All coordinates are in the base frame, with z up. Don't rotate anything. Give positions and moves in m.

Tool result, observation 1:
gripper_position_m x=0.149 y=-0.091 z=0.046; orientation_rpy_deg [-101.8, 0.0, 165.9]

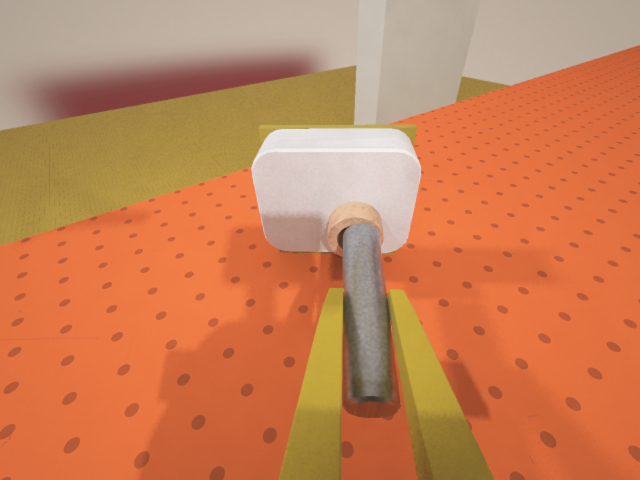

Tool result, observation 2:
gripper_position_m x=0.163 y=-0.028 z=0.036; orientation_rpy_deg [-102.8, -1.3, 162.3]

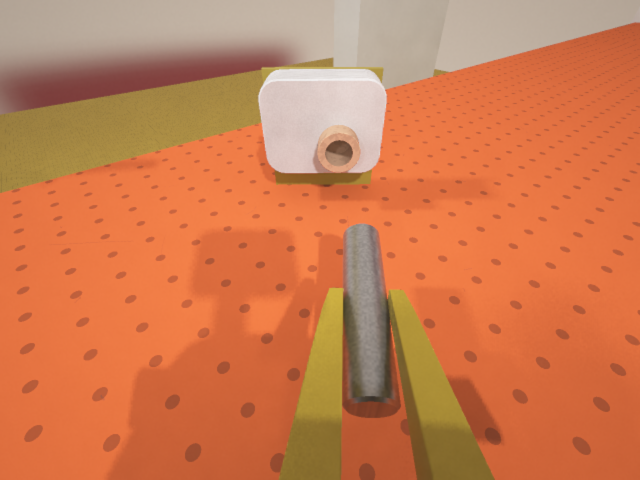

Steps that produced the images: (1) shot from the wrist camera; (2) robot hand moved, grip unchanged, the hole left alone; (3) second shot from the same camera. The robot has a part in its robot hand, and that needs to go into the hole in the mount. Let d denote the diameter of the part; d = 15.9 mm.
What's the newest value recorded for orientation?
[-102.8, -1.3, 162.3]

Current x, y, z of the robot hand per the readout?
x=0.163 y=-0.028 z=0.036

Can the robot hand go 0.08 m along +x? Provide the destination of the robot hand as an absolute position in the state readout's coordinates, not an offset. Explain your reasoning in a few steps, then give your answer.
Now at x=0.163 y=-0.028 z=0.036
Move by x=0.080 y=0.000 z=0.000
x: 0.163 + 0.080 = 0.243
y: -0.028 + 0.000 = -0.028
z: 0.036 + 0.000 = 0.036
=> x=0.243 y=-0.028 z=0.036
